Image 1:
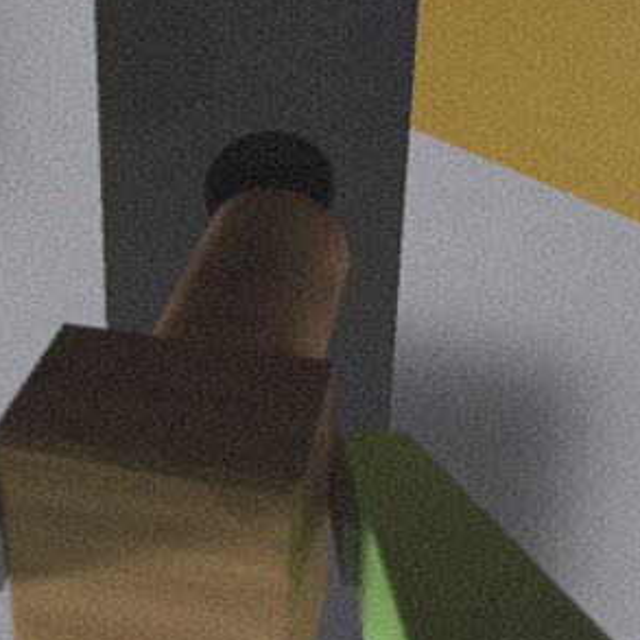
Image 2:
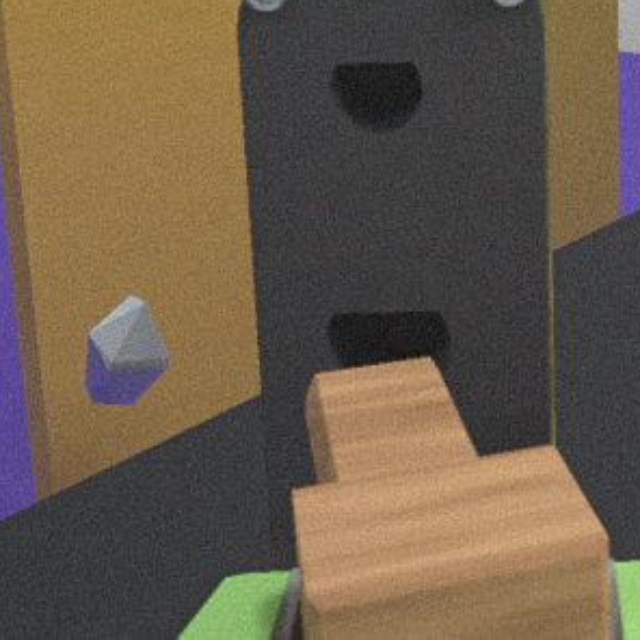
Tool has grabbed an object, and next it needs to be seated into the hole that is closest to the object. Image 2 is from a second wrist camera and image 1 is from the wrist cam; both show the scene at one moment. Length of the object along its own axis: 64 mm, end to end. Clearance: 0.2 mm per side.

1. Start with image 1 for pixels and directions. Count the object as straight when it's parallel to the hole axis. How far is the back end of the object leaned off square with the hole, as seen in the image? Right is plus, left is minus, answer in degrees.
-15°
